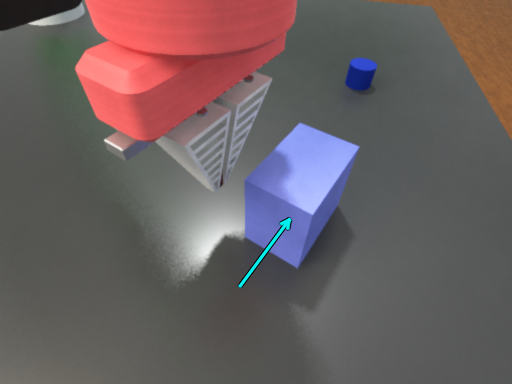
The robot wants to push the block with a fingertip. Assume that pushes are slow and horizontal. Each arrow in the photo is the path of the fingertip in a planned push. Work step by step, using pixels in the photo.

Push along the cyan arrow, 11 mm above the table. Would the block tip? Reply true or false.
Center of mass: (298, 194)
Path: (240, 286) to (289, 219)
The push is 11 mm up, and the edge of the base is 32 mm past the center of mass.
Tipping takes table friction over about 2.9, and most tables have less.
Answer: false
